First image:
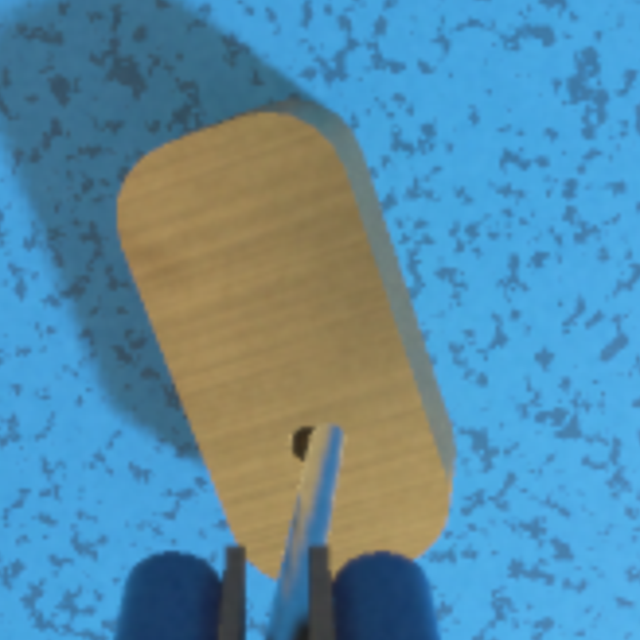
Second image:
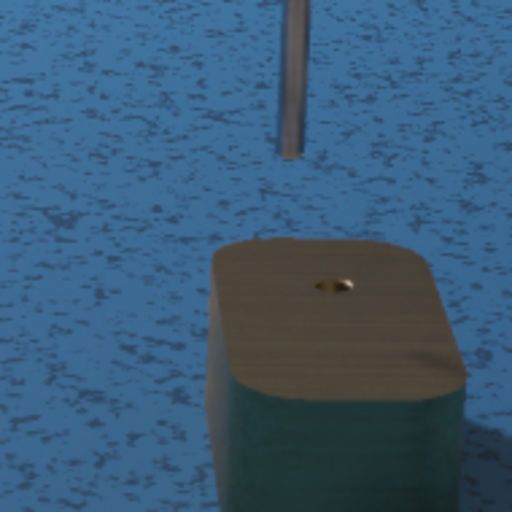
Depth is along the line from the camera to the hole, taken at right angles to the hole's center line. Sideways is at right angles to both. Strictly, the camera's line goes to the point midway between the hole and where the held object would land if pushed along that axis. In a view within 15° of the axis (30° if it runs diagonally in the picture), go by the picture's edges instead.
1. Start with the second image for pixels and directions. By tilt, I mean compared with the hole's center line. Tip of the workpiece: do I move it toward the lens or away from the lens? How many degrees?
Away from the lens, 7.5°
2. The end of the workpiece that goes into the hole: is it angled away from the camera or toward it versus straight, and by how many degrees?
Toward the camera, 7.5°
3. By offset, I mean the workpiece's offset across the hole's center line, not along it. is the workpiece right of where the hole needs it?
no
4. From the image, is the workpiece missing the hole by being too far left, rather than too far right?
Yes
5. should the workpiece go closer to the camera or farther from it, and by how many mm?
farther from the camera, 7 mm
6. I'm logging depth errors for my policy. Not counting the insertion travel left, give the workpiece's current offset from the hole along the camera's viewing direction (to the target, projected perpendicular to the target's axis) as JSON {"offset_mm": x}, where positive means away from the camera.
{"offset_mm": -7}
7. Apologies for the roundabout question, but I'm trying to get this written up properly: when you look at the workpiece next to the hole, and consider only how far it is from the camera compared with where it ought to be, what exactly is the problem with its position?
It's too close to the camera
